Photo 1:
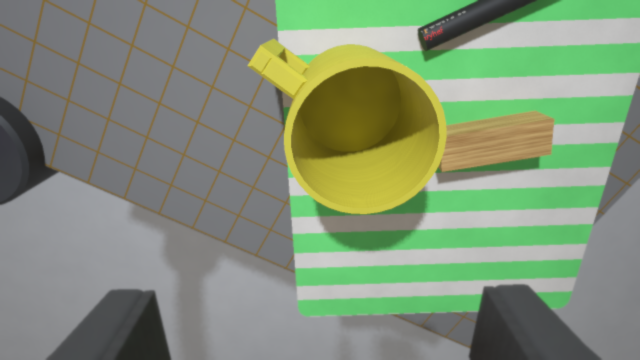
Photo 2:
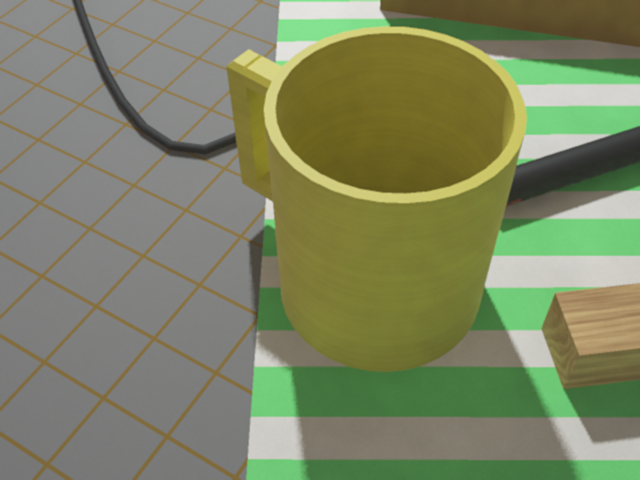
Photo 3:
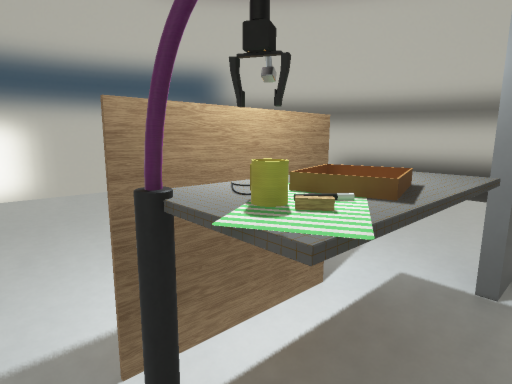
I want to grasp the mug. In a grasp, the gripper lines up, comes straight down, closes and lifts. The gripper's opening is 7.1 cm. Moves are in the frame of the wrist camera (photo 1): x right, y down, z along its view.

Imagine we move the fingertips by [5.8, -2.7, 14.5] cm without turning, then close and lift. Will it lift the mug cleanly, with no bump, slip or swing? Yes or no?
No

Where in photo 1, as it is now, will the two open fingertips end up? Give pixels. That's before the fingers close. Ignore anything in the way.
[356, 189] and [469, 188]

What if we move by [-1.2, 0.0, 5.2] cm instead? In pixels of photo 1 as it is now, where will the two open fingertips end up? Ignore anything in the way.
[191, 270] and [383, 267]

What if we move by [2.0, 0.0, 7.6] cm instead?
[283, 256] and [446, 254]

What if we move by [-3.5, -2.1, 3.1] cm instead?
[93, 219] and [320, 216]
